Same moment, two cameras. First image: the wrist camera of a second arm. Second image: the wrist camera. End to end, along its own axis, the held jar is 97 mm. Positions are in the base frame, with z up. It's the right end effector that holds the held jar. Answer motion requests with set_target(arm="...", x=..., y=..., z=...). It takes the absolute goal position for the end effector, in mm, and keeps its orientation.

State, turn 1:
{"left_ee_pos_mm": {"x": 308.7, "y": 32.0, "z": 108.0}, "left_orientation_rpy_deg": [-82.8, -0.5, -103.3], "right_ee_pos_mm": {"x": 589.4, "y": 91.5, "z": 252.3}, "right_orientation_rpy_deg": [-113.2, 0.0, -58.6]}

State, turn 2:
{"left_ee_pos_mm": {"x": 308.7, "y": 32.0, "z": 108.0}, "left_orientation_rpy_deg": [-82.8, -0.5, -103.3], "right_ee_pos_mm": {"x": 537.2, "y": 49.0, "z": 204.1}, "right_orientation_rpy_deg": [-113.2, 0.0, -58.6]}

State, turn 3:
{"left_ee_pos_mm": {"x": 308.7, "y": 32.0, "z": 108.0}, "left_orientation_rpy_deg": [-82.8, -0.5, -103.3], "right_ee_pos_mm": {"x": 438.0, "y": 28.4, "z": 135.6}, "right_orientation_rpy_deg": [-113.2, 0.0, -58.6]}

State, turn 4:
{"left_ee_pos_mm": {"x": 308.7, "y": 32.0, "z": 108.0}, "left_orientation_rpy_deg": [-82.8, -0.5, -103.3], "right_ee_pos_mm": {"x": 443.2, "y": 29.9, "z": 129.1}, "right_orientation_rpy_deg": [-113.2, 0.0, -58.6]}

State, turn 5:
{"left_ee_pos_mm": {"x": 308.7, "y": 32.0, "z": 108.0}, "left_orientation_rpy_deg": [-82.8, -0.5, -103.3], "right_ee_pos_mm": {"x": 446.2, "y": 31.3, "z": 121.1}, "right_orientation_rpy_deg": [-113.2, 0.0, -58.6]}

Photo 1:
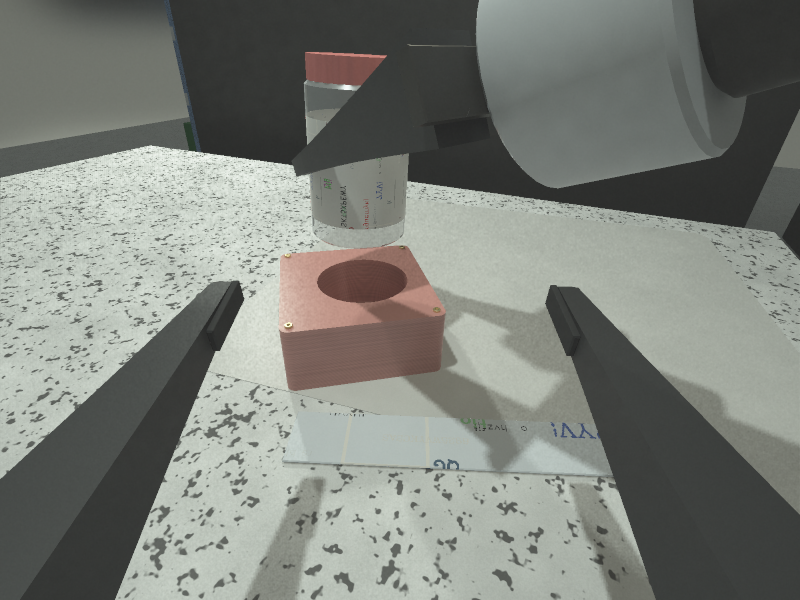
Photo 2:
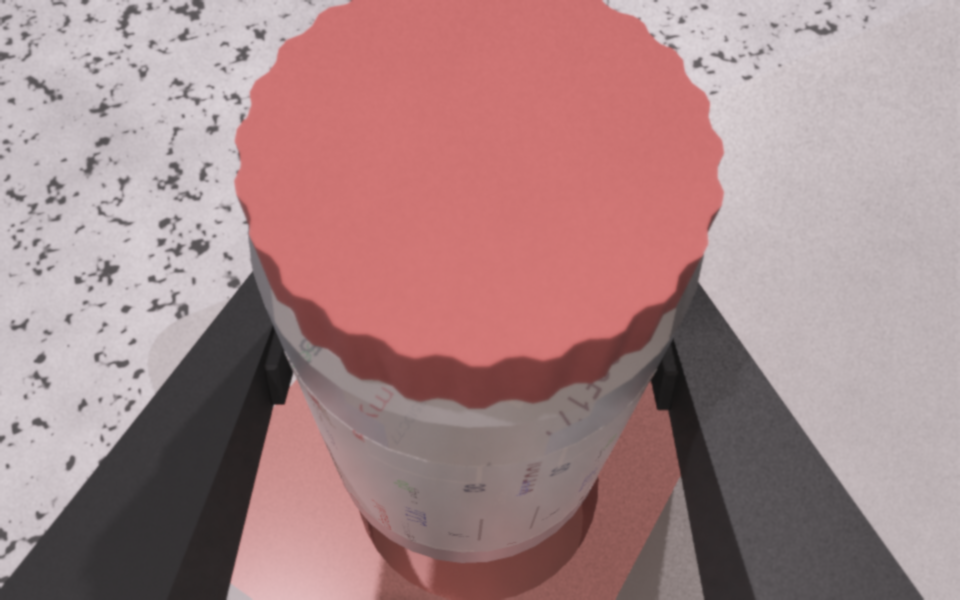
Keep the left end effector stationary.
set_target(arm="left", x=308.7, y=32.0, z=108.0)
